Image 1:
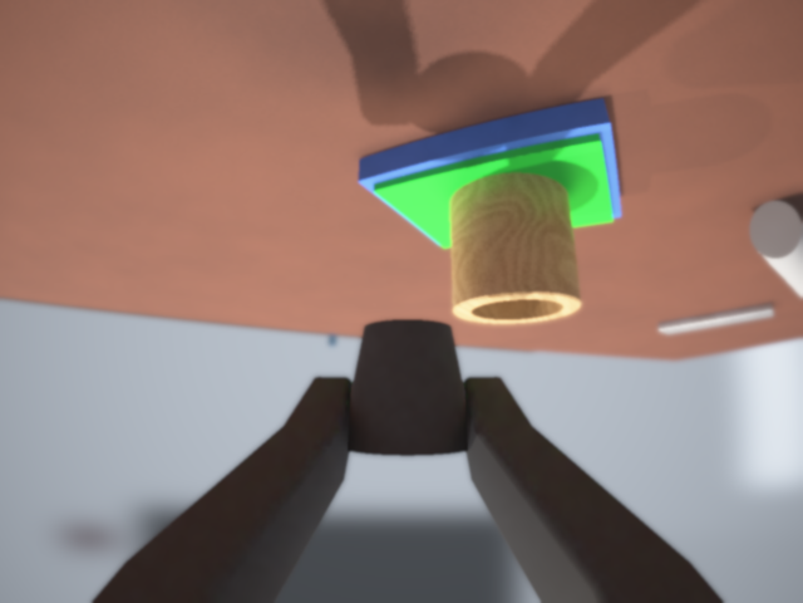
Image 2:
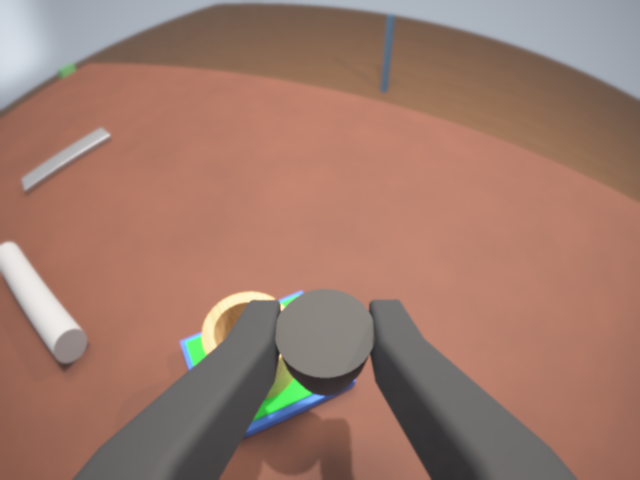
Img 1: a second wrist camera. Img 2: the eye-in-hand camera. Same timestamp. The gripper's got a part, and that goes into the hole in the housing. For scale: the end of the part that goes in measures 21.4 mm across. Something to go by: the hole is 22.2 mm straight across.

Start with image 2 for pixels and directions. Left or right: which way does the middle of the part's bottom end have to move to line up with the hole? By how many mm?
Left, 20.5 mm
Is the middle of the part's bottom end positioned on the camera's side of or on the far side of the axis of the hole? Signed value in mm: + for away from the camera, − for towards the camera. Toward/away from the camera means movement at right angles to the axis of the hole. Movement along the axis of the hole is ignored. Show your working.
Image 2: leading end at [325, 367], hole at [245, 330]
Image 1: leading end at [407, 328], hole at [517, 310]
Let g be the gap along the axis, d the offset away from image 2's camera, and s the offset to the right in image 2
s ≈ 20.5 mm
In image 2 it looks -18.4 mm out along the axis: 0.5 g + 0.85 d - 0.15 s = -18.4
In image 1 it looks 2.1 mm out along the axis: 0.98 g + 0.22 d + 0.01 s = 2.1
Solving: g = 6.9 mm, d = -22.1 mm
=> -22.1
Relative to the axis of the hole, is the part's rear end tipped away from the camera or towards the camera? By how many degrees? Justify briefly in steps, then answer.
Leading end at [325, 367]
20 mm back along its center line: [325, 337]
If it were straight, that would be at [325, 337]
The difference has a component of 0.0 px away from the camera
At about 3.85 px/mm, that's 0.0 / 3.85 = 0.0 mm
Its rear end leans asin(0.0 / 20) = 0° that way
=> 0°
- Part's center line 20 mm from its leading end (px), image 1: [407, 432]
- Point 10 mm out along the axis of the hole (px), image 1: [519, 353]
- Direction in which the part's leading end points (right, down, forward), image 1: [0.00, -0.98, 0.22]
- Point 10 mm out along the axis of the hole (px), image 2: [239, 315]
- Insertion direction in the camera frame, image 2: [0.00, 0.64, 0.76]
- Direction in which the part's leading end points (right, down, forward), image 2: [0.00, 0.64, 0.76]
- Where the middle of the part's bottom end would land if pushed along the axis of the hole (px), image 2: [325, 376]
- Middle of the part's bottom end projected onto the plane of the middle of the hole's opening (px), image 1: [407, 293]
